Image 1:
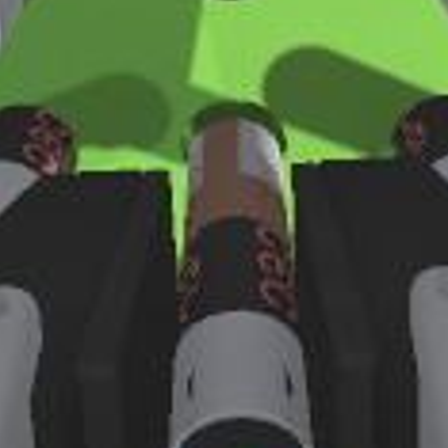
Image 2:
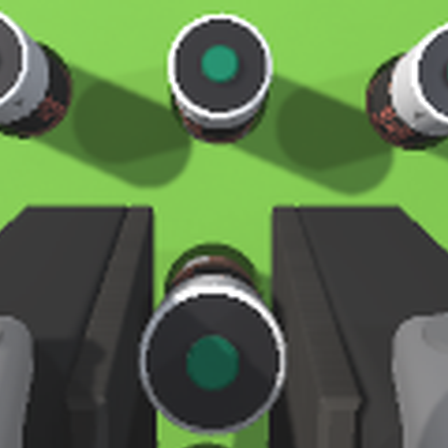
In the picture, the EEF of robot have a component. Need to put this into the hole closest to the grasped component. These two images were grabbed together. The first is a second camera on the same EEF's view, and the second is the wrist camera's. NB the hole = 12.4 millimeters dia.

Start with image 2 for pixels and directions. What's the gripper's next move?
It's lined up and straight, so slide it straight in.
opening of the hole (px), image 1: (234, 145)
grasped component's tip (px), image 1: (234, 157)
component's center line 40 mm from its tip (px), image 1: (240, 424)
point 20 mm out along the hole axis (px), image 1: (236, 245)
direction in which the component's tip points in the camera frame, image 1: [-0.01, -0.49, 0.87]
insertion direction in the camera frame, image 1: [-0.02, -0.49, 0.87]
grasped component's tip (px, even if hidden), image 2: (212, 299)
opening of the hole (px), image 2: (212, 292)
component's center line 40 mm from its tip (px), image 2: (212, 352)
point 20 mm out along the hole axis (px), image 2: (212, 310)
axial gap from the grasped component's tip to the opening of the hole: 3 mm
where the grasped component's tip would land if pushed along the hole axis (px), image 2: (212, 296)
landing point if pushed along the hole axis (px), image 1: (234, 142)
